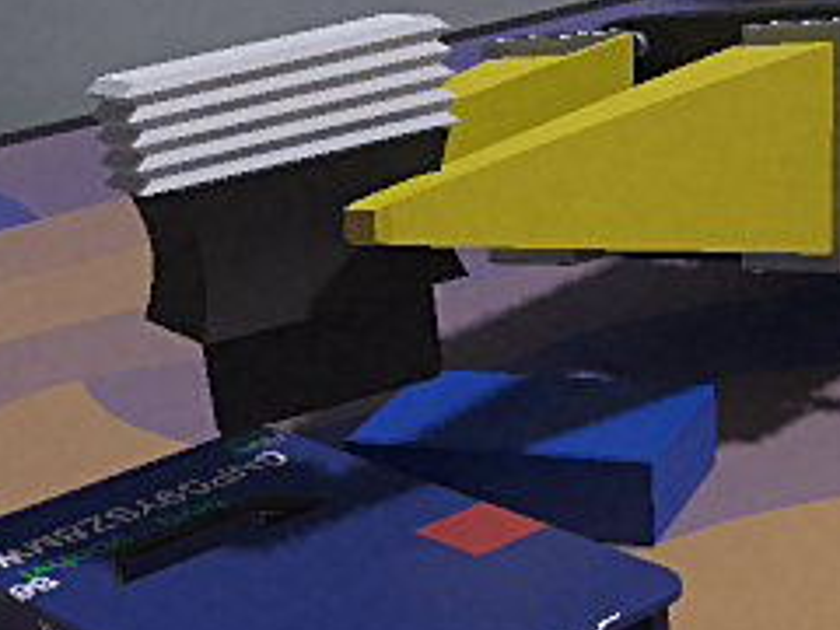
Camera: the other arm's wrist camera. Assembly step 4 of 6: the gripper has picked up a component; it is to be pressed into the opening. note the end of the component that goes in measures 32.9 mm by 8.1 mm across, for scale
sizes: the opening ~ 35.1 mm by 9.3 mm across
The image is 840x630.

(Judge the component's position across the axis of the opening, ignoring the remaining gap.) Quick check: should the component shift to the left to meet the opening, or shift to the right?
It should shift to the left.

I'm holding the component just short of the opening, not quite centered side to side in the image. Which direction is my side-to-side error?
Rightward.

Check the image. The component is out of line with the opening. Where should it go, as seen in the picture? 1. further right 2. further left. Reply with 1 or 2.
2

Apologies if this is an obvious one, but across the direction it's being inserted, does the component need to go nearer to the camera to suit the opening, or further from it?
further

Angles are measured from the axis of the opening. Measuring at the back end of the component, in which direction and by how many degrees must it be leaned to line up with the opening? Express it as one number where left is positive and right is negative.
-3°

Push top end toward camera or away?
toward

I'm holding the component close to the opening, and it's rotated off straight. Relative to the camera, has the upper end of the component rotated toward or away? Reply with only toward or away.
away
